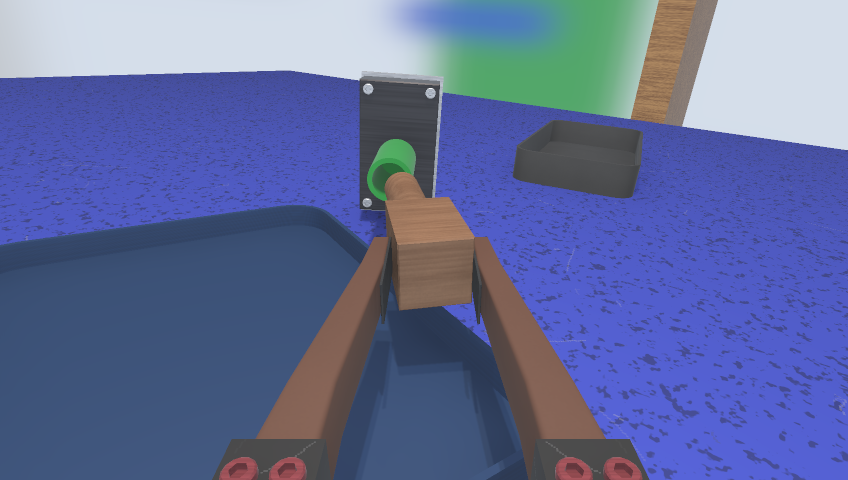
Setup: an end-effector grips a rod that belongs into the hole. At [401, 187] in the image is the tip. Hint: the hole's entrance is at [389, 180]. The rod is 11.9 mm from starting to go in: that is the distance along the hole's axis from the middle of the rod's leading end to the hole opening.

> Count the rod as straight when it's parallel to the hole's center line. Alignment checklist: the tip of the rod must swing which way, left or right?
right
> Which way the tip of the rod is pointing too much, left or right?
It points too much to the left.
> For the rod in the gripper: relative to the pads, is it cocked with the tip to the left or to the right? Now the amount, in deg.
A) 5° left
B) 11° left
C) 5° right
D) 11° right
B
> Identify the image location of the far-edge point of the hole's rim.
[385, 196]
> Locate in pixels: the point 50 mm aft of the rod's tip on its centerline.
[415, 223]
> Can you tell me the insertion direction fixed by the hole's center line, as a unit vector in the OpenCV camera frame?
[0.01, -0.41, 0.91]
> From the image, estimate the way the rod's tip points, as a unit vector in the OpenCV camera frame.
[-0.18, -0.43, 0.89]
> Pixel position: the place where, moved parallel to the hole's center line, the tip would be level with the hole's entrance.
[402, 180]
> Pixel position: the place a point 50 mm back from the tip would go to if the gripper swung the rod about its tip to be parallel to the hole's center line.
[393, 221]
